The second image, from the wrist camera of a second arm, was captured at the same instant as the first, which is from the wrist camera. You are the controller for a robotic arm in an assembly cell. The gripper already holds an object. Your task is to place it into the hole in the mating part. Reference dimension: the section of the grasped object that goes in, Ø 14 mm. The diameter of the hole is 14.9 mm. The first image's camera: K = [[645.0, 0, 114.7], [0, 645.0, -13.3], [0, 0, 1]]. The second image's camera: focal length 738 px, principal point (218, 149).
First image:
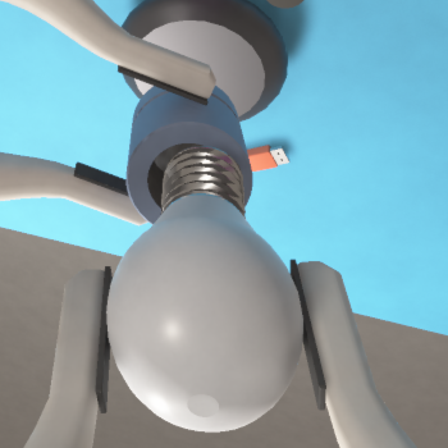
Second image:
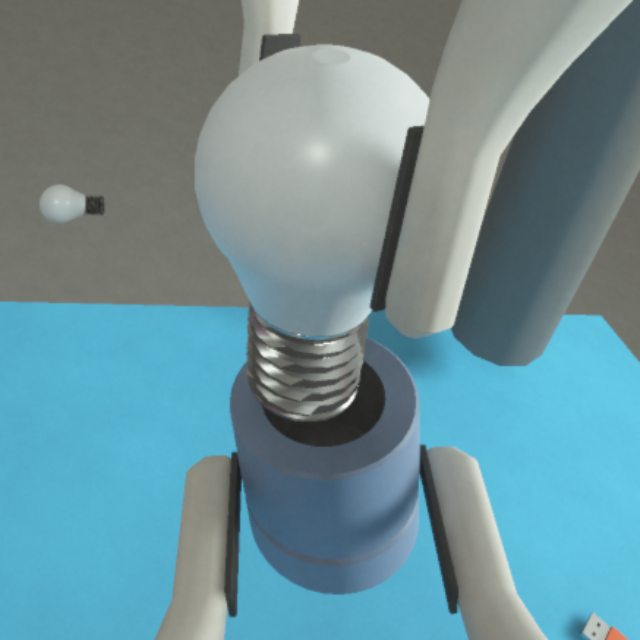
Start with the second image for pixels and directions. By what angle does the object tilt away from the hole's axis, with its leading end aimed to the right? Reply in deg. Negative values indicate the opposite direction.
-8
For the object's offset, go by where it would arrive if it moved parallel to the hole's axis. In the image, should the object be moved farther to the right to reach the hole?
Yes
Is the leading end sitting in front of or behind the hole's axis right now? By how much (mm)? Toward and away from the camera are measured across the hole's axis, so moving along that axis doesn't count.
2 mm behind
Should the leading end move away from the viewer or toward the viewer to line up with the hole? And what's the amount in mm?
2 mm toward
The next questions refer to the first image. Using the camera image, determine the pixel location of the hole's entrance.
(189, 181)
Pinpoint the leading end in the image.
(203, 176)
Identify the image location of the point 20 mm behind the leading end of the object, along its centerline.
(203, 260)
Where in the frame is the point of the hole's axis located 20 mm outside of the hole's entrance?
(193, 250)
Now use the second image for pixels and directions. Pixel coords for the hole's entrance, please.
(322, 394)
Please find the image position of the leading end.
(302, 378)
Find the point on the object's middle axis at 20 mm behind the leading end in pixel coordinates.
(313, 249)
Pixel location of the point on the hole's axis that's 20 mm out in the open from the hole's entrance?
(311, 265)
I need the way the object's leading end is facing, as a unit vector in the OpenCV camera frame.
[-0.01, 0.86, 0.51]
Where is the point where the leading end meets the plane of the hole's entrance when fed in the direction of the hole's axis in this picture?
(302, 384)
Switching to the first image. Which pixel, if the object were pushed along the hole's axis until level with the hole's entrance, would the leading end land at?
(202, 174)
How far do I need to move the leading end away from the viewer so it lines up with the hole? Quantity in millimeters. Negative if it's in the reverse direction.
1
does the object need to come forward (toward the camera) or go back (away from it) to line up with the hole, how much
back, 1 mm
